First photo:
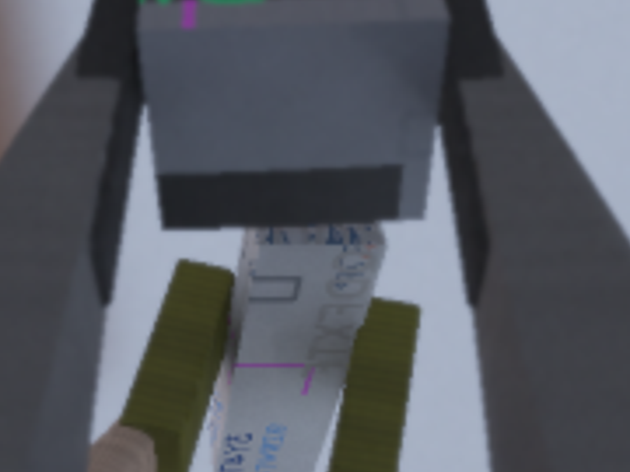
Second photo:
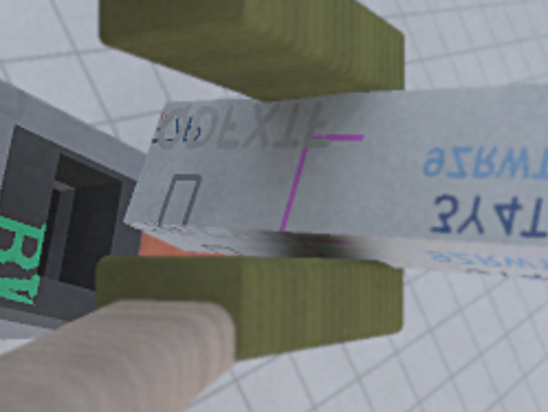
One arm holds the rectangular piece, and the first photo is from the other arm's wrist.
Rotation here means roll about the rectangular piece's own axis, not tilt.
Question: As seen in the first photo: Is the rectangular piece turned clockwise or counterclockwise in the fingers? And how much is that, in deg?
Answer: counterclockwise, 18.6 degrees
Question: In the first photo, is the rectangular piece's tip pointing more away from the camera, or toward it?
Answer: toward
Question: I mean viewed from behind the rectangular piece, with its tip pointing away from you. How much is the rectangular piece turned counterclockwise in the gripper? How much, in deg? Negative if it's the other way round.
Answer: -18.6
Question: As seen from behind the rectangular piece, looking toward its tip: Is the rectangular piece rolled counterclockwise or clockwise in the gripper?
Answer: clockwise
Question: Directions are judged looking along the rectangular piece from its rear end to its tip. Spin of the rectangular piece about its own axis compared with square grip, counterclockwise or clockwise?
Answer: clockwise
